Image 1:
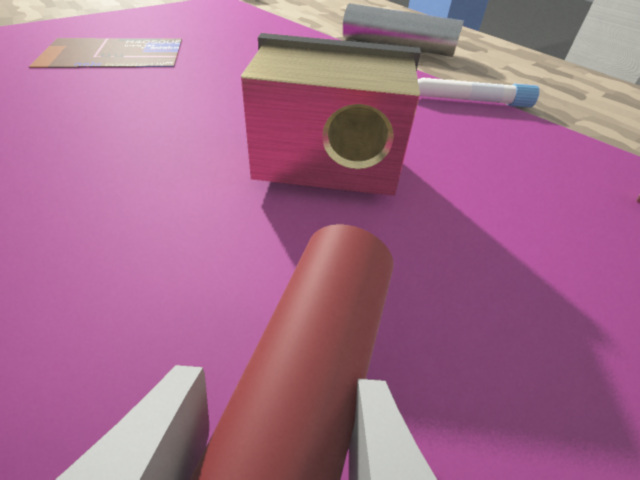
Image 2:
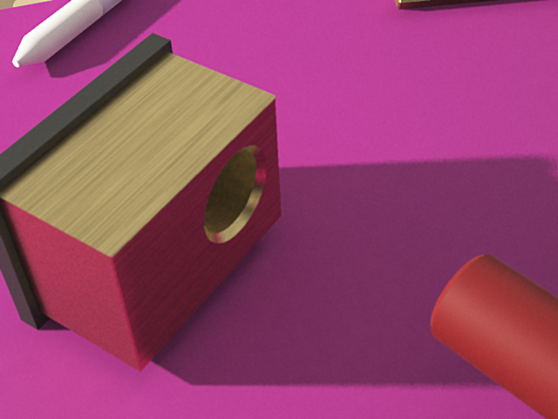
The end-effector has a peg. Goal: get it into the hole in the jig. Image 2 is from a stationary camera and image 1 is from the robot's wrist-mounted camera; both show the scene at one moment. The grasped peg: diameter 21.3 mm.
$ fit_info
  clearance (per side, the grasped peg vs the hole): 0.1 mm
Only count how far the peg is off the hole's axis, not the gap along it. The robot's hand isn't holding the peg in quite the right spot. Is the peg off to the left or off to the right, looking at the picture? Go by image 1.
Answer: It's off to the right.

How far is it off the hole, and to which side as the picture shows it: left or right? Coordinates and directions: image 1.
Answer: 1.0 mm to the right

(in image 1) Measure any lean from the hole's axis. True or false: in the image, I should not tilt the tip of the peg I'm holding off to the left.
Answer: False

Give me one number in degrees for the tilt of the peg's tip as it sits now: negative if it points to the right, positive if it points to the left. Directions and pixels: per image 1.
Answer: -11.5°

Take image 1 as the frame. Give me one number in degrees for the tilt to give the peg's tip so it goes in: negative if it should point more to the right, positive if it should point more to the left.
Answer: +11.5°
